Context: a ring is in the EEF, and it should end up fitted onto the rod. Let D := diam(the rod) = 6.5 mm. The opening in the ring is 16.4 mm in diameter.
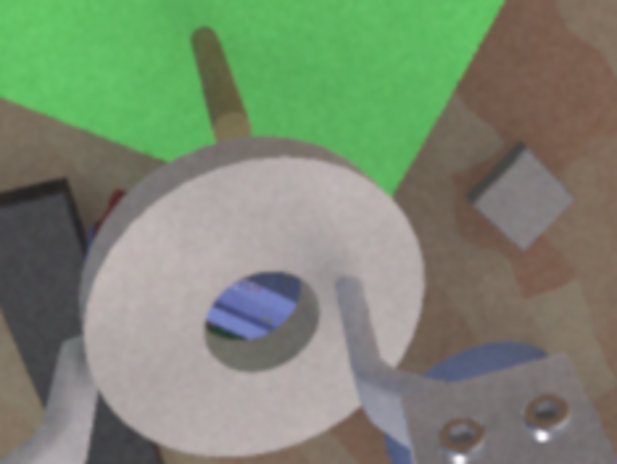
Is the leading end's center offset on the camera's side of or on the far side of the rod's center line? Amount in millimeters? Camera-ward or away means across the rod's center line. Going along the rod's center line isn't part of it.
Far side, 14.2 mm

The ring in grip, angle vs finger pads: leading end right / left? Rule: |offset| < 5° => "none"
Left

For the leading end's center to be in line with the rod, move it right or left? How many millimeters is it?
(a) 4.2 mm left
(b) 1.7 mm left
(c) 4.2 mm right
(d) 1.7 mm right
c

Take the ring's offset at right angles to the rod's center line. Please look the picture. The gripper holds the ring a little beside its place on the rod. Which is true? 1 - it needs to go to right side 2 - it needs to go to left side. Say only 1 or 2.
1

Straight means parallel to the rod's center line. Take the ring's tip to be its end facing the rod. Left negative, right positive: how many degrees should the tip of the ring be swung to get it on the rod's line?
8.0°

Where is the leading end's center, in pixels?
(247, 293)

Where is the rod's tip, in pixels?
(232, 131)

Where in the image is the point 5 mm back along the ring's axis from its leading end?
(256, 311)

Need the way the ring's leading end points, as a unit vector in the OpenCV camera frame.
[-0.24, -0.38, 0.89]

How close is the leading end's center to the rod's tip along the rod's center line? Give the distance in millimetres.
25.0 mm

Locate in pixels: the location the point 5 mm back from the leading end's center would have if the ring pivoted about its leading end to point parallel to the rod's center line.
(251, 313)

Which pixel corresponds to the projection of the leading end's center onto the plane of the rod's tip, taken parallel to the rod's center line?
(227, 211)
